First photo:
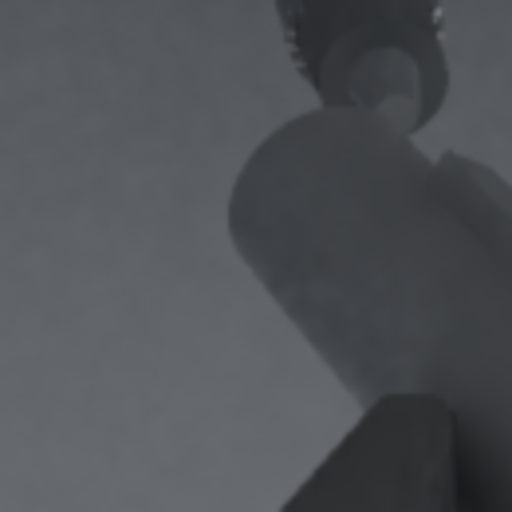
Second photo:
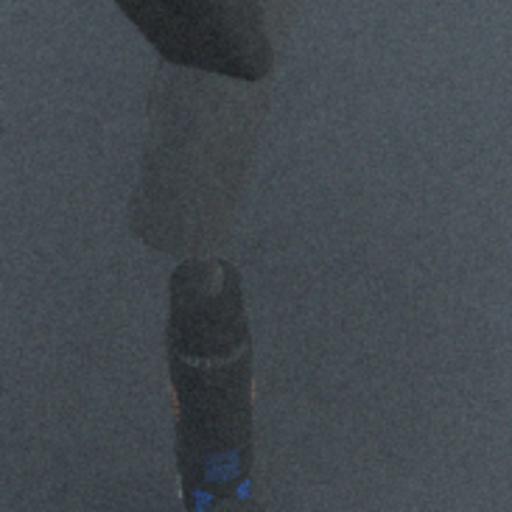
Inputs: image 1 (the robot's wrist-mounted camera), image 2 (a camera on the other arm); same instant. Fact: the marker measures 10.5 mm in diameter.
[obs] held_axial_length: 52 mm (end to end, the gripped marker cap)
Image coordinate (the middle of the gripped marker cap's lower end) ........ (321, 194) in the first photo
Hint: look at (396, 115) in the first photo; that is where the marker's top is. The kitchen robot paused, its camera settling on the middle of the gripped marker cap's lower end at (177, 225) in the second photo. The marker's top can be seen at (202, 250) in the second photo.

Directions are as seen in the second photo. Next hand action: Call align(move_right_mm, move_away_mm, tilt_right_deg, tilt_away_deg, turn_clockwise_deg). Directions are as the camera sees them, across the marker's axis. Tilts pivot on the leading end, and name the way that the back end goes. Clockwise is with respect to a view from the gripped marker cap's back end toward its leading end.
align(3.0, 6.0, -16, -13, 0)
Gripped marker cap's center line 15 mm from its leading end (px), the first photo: (423, 310)
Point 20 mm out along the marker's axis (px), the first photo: (438, 230)
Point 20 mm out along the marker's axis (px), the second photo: (196, 149)
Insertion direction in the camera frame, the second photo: [-0.05, 0.61, 0.79]
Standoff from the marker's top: 12.7 mm
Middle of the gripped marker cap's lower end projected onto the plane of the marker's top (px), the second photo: (182, 287)
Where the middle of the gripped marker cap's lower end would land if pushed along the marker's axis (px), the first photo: (301, 123)
